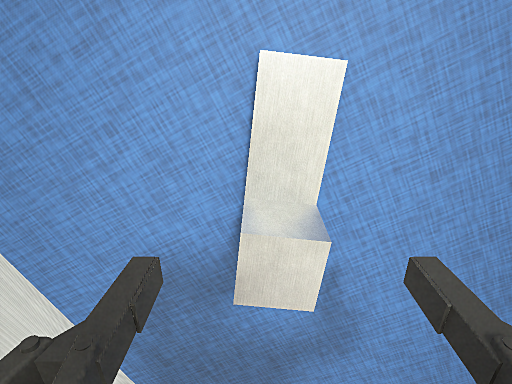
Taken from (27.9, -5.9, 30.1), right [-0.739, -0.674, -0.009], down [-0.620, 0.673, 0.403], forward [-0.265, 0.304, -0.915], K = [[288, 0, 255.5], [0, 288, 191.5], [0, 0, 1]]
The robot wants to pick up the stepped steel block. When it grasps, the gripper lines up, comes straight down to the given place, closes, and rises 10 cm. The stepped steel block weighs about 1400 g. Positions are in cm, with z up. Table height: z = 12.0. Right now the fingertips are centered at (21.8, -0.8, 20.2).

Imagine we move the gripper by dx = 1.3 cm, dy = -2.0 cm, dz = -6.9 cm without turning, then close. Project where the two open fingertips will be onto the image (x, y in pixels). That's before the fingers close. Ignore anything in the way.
(198, 164) and (368, 164)

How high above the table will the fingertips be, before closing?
1.4 cm

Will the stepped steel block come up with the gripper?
No

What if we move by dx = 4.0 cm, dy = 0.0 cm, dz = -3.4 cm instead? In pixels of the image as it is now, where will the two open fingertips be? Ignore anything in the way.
(117, 180) and (325, 180)

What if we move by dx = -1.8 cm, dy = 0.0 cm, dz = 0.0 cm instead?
(195, 291) and (430, 292)
